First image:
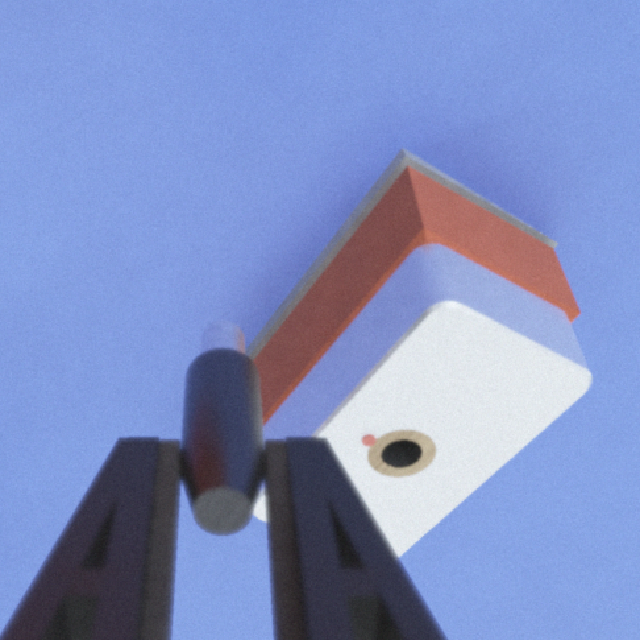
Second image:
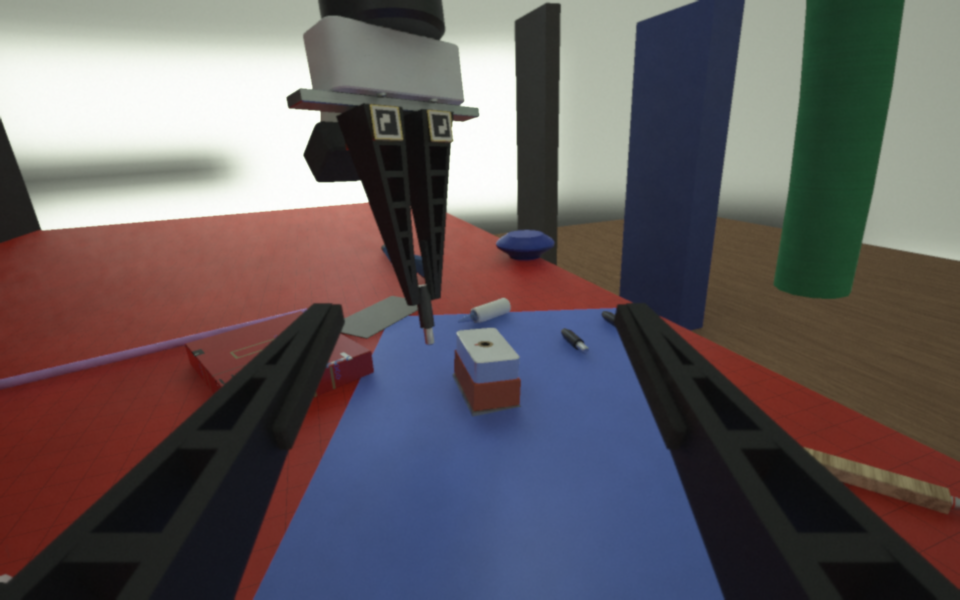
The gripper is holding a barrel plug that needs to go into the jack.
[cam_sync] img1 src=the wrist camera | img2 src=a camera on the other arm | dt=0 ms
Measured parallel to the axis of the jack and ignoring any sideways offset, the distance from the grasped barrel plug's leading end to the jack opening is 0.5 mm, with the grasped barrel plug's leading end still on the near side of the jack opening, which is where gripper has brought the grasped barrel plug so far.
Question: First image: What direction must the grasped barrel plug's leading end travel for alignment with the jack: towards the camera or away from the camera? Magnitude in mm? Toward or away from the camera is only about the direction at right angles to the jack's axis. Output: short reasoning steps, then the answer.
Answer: The first image: leading end at (222, 337), jack at (401, 453)
The second image: leading end at (430, 344), jack at (485, 344)
Let g be the gap along the axis, d the offset away from the first image's camera, and s the offset to the right in the first image
s ≈ -22.1 mm
In the first image it looks -18.2 mm out along the axis: 0.73 g + 0.68 d + 0.07 s = -18.2
In the second image it looks -1.3 mm out along the axis: 0.91 g - 0.23 d + 0.34 s = -1.3
Solving: g = 0.5 mm, d = -25.0 mm
So: 25.0 mm away
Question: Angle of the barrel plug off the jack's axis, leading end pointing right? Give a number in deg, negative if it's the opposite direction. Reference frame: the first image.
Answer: -2
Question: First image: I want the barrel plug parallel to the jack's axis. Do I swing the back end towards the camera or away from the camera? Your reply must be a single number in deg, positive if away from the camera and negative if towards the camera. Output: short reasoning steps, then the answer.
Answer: If it were straight, the barrel plug would be seen about 39° from end-on
It's seen about 27° from end-on
Its back end leans 39 - 27 = 12° towards the camera, so its leading end points away from the camera
So: 12
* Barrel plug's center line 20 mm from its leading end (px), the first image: (222, 422)
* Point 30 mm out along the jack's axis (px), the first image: (434, 634)
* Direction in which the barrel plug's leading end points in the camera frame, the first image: [0.00, -0.54, 0.84]
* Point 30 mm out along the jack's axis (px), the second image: (486, 297)
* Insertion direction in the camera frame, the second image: [-0.03, 0.95, 0.31]
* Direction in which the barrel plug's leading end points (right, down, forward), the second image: [0.12, 0.98, 0.18]
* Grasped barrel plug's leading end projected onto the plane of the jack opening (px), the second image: (430, 345)
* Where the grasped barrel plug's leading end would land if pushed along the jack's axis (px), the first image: (222, 334)
